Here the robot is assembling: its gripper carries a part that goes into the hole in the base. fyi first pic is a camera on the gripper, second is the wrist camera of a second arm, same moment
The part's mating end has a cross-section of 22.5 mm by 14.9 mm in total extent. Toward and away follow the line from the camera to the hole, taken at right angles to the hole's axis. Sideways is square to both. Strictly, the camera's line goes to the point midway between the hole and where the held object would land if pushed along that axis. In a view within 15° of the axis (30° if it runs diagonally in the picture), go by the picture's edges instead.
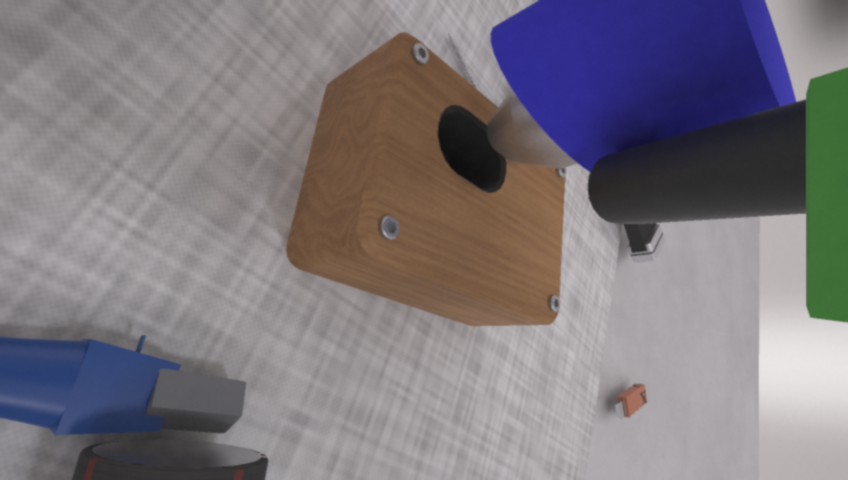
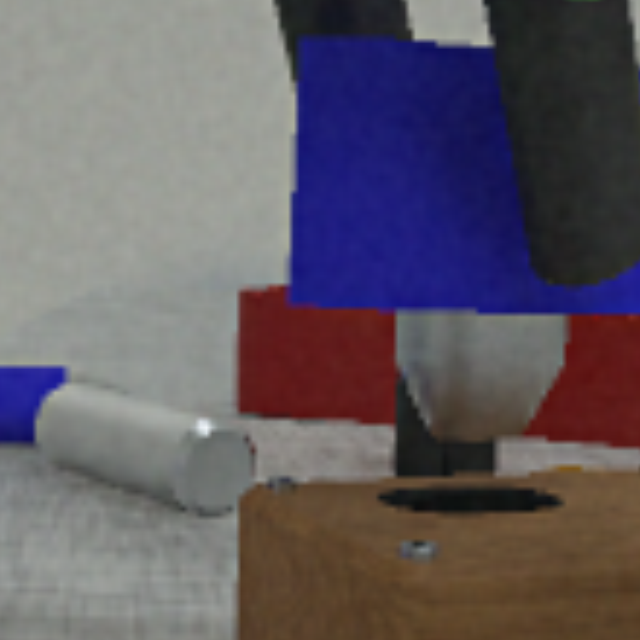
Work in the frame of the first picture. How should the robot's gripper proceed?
It's lined up and straight, so push it straight in.
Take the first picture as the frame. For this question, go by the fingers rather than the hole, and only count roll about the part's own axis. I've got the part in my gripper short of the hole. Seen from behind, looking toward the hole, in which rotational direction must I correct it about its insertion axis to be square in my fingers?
Counter-clockwise
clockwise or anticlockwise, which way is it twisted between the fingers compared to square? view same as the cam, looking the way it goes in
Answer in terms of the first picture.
clockwise
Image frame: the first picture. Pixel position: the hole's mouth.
x=474, y=150
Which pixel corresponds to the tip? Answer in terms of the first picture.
x=503, y=139
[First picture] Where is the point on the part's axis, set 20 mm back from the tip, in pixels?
x=588, y=108
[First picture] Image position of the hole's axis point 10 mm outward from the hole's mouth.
x=509, y=137
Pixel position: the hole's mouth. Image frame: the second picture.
x=471, y=499
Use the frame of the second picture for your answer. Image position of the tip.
x=475, y=435
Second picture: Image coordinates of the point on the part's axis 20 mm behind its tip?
x=484, y=279
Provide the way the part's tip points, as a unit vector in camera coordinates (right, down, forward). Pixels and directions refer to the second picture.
[-0.06, 0.98, 0.18]
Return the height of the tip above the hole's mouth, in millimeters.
8
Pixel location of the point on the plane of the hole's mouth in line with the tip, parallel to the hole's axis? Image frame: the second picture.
x=472, y=499
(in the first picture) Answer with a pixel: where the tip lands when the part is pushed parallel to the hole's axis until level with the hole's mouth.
x=475, y=150
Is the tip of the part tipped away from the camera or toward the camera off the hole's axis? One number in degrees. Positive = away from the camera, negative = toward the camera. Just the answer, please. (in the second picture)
0
